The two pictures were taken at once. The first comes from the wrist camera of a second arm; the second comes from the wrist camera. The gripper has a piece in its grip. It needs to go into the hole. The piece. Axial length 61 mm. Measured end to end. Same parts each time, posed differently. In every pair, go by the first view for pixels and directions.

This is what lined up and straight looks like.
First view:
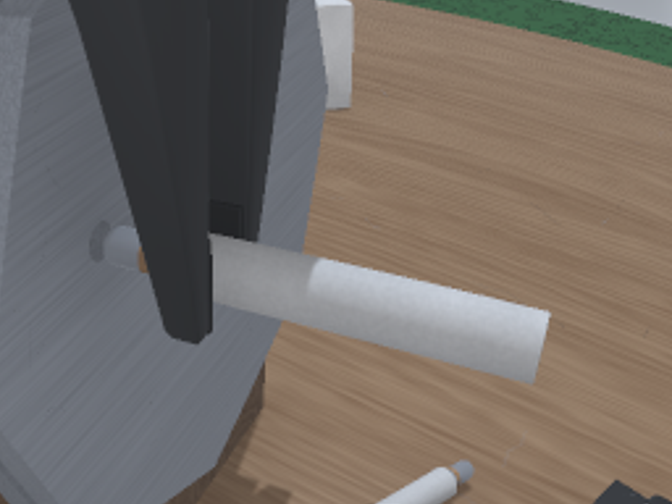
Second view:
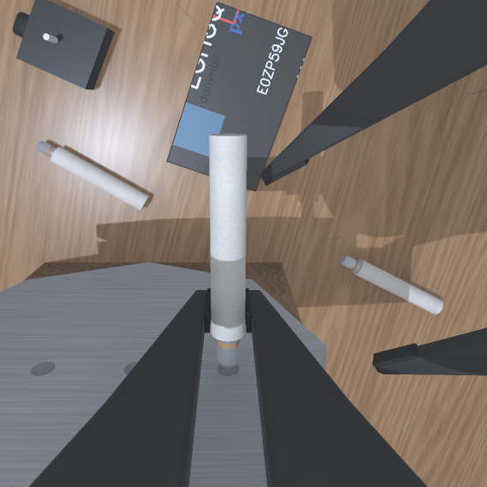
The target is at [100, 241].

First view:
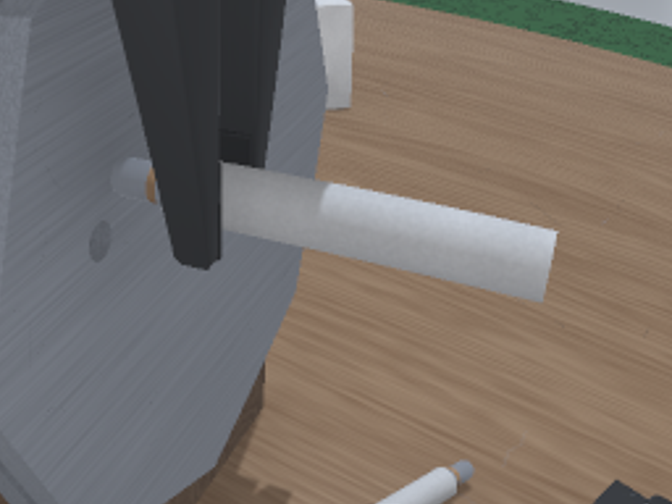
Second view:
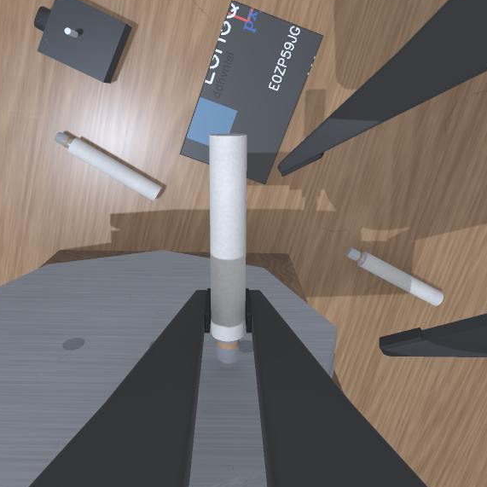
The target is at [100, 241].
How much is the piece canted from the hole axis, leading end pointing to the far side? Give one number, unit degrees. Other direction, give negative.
-1

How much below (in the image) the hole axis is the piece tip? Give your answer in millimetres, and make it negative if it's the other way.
-10

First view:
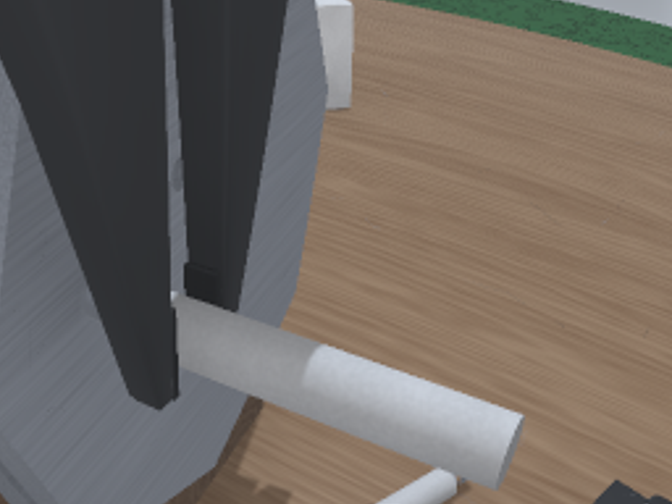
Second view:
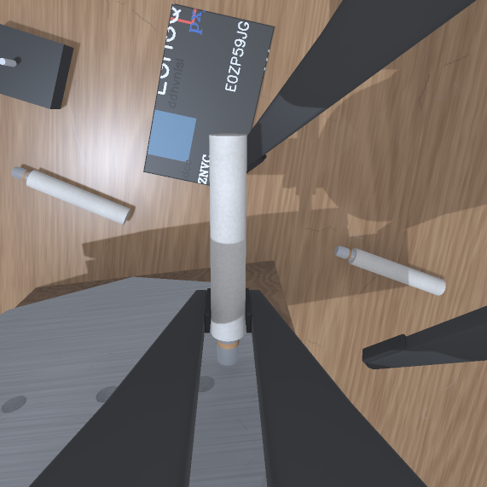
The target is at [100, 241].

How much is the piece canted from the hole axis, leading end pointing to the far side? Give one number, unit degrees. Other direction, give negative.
6

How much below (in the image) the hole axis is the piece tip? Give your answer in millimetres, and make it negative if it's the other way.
8

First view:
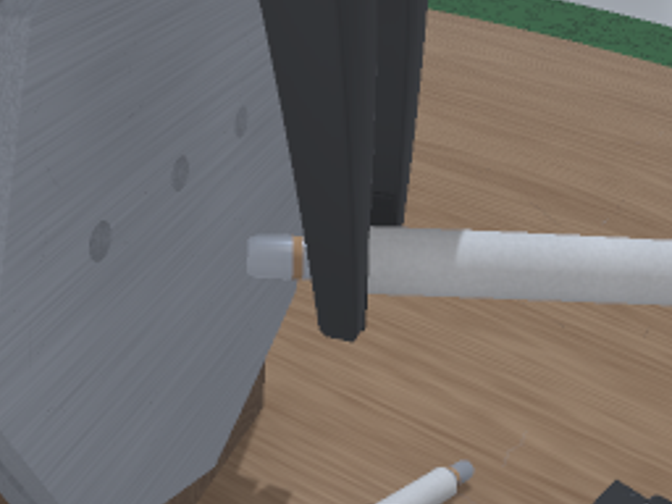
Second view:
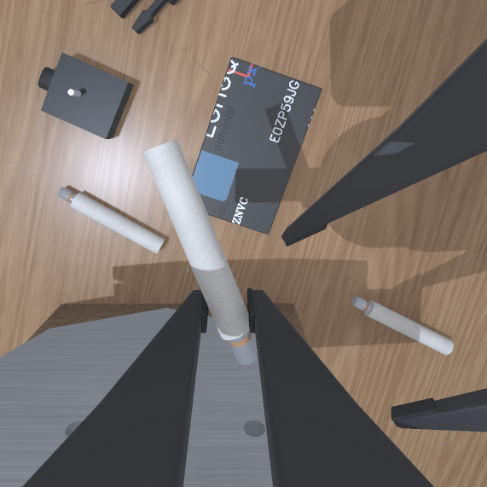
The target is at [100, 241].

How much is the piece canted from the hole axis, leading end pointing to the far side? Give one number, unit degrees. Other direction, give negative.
-18

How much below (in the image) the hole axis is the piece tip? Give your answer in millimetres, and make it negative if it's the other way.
-3
